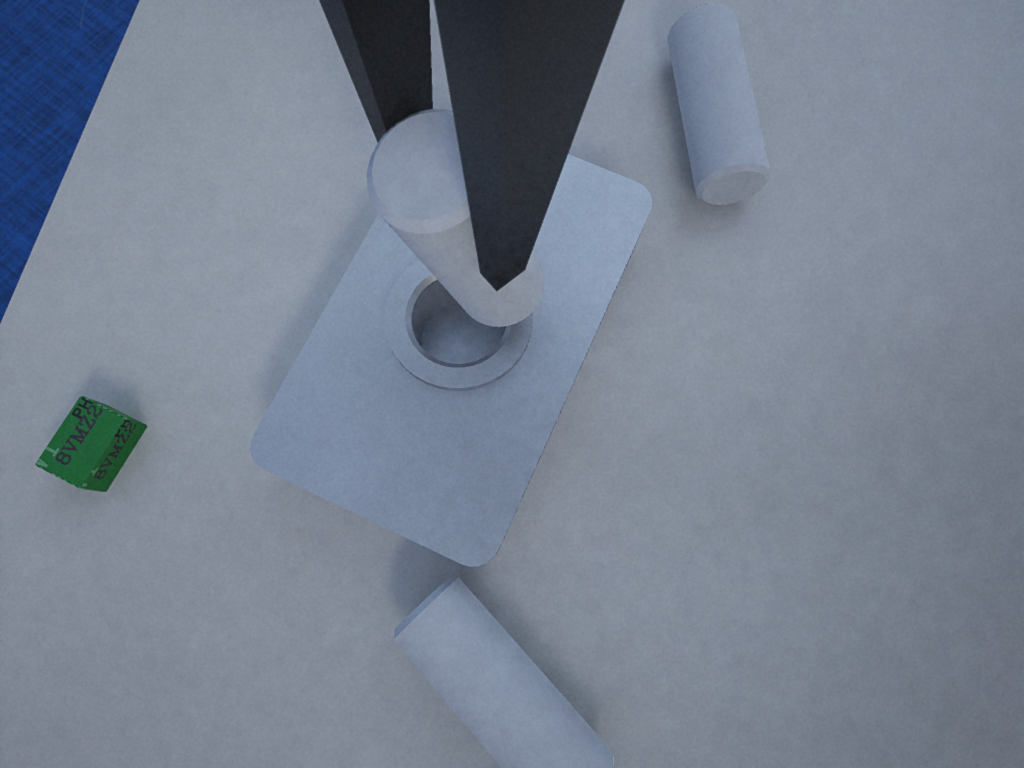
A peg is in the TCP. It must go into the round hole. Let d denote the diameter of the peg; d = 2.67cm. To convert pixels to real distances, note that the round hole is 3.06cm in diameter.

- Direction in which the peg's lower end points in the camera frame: [0.19, 0.18, 0.97]
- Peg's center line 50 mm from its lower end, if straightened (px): (500, 199)
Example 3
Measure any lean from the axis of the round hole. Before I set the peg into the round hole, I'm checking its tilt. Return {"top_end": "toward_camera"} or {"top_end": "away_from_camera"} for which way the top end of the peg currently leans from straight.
{"top_end": "toward_camera"}
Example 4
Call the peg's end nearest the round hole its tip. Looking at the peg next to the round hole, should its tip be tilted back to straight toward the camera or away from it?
Its tip should be tilted back toward the camera.
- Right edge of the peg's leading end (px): (538, 279)
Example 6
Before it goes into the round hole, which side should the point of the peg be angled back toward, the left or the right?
It should be angled back toward the left.
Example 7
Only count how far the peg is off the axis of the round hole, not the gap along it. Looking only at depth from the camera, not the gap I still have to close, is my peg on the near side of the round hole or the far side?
It's on the far side.
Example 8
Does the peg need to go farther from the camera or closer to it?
Closer to the camera, by 4 mm.
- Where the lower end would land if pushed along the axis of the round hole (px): (502, 300)
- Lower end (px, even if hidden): (502, 285)
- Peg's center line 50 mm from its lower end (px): (457, 214)
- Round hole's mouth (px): (458, 316)
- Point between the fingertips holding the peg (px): (457, 226)
